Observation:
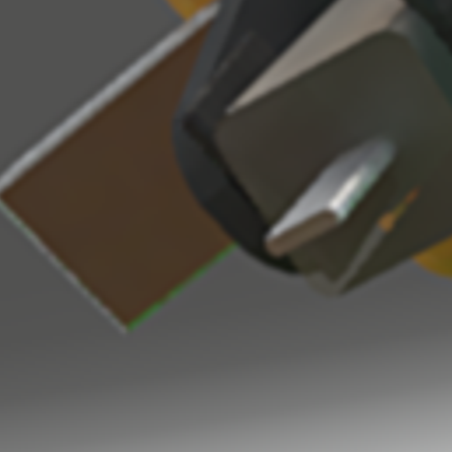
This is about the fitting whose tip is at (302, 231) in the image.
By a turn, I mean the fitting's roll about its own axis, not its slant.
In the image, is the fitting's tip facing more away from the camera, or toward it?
Toward
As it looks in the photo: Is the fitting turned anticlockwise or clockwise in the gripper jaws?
Clockwise
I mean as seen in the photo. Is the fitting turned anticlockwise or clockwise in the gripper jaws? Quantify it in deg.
Clockwise, 9 deg
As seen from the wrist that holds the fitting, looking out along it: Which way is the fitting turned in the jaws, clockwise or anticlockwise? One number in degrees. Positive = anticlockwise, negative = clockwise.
+9
